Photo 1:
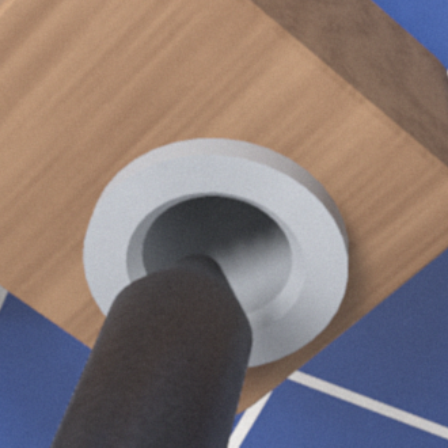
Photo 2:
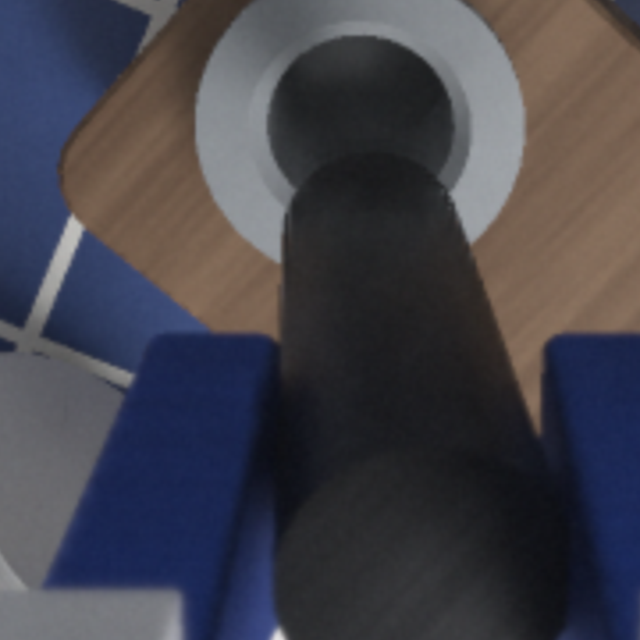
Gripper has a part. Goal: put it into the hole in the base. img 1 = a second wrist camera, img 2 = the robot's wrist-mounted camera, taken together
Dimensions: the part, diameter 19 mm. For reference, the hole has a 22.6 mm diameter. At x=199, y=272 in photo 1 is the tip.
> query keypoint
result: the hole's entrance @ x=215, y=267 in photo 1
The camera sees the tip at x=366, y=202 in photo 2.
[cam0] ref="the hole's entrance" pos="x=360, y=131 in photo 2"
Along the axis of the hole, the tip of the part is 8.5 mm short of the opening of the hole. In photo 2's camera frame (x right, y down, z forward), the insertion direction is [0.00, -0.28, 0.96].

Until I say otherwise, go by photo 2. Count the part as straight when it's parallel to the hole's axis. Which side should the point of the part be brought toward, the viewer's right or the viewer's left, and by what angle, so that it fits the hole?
The viewer's right, 4.7°
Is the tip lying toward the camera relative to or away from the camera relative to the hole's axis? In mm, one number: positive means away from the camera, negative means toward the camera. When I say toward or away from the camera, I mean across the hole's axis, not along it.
5.8
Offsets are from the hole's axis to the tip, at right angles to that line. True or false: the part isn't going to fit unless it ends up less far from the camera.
True
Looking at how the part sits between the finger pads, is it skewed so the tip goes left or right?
Left
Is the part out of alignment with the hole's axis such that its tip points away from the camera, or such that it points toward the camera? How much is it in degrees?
Away, 1.2°
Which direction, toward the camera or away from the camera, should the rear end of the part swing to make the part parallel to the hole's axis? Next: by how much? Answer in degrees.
Away, 1.2°
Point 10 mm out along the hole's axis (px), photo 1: x=206, y=314
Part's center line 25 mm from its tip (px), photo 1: x=152, y=415
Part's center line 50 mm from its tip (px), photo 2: x=398, y=408
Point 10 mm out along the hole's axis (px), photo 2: x=356, y=156
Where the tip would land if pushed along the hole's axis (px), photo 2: x=368, y=179
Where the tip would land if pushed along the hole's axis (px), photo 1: x=208, y=234
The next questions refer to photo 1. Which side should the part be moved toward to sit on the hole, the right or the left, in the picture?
right
